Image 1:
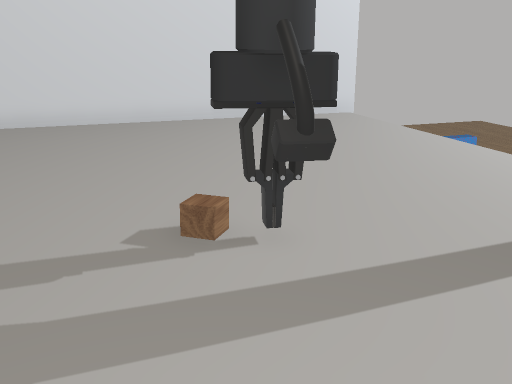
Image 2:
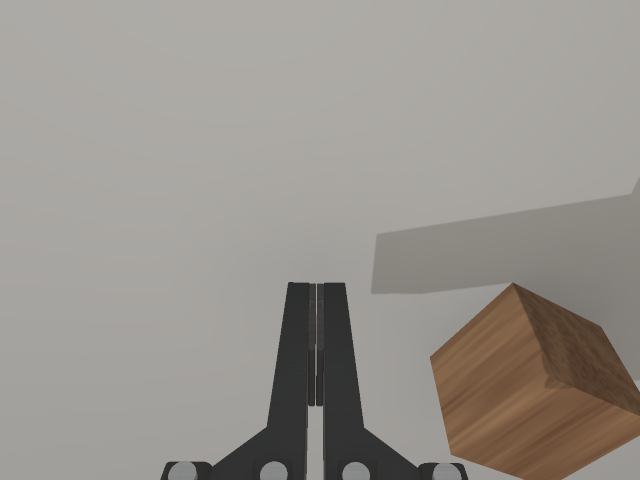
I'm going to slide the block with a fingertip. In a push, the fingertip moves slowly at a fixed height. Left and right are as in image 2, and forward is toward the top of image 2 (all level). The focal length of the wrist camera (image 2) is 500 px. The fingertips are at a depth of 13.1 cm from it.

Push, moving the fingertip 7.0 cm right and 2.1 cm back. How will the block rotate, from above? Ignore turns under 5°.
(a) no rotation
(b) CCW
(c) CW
c

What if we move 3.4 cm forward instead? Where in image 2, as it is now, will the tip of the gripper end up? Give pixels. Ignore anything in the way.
[315, 204]
